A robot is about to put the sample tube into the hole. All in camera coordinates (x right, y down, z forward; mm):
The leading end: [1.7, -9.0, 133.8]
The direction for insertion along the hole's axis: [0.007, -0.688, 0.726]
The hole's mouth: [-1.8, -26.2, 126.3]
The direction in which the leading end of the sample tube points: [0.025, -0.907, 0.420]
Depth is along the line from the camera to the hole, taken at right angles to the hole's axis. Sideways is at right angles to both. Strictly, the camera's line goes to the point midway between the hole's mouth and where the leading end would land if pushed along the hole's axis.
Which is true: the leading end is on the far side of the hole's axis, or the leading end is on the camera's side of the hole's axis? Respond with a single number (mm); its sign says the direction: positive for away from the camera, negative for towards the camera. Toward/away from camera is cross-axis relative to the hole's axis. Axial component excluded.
18

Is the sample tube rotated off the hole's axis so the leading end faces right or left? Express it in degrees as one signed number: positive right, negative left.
1

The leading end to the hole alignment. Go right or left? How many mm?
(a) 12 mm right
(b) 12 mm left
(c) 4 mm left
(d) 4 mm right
c

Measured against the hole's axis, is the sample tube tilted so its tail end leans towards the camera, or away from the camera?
away
